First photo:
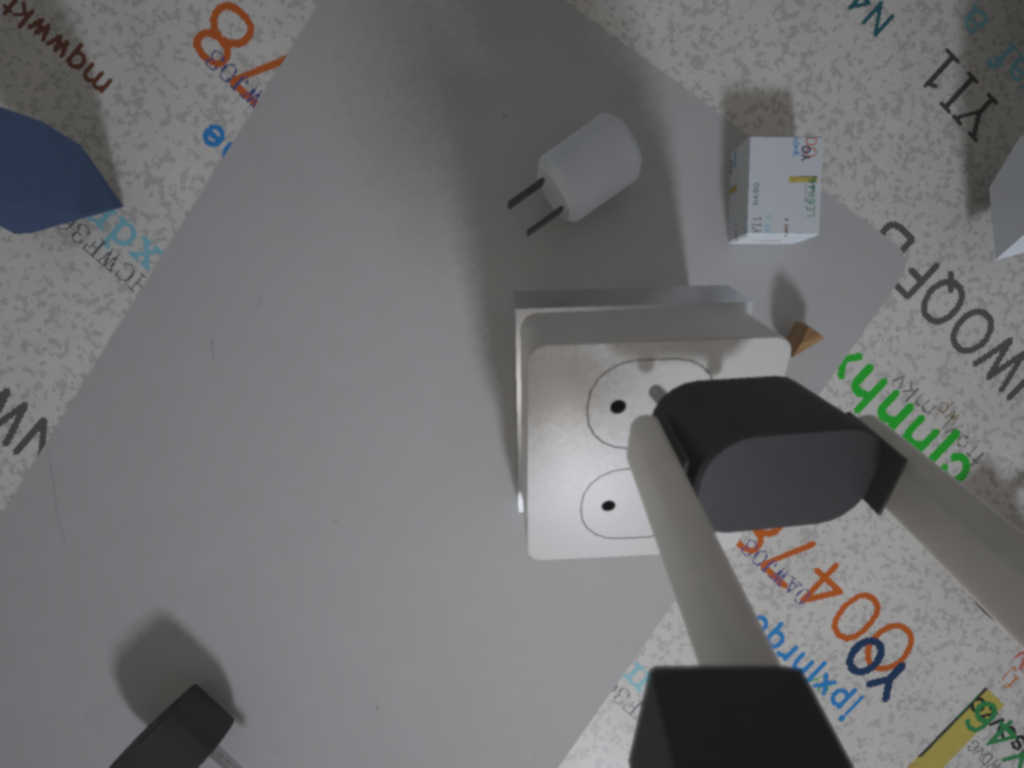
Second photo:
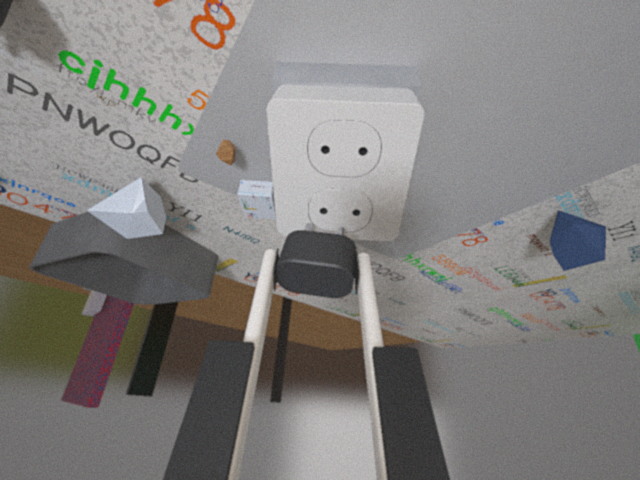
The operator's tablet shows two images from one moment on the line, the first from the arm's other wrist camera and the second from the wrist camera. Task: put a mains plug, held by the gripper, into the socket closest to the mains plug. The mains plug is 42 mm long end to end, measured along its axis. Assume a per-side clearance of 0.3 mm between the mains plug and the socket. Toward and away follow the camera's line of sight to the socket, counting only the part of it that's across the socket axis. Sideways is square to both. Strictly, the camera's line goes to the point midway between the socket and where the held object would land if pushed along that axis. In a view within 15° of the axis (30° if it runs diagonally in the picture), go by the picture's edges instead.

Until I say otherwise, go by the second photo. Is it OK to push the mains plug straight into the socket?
Not yet. Tilt the mains plug's back end 5° right, pivoting on its tip. Shift the mains plug 8.0 mm right and 8.0 mm toward the camera. Then guide it straight in.
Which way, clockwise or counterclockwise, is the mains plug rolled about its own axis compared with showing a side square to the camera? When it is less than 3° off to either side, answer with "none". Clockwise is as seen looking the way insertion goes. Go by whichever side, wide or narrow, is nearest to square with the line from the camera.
counterclockwise
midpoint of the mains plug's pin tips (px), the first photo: (688, 388)
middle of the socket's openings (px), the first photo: (650, 405)
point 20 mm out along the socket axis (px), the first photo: (674, 445)
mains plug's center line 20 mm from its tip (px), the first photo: (727, 425)
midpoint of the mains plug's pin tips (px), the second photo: (325, 227)
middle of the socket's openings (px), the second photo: (339, 211)
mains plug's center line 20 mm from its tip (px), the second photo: (320, 250)
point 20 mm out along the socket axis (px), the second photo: (339, 233)
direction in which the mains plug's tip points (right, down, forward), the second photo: [0.15, -0.65, 0.75]
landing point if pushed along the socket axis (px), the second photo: (325, 222)
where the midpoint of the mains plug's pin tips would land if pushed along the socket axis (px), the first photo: (681, 380)
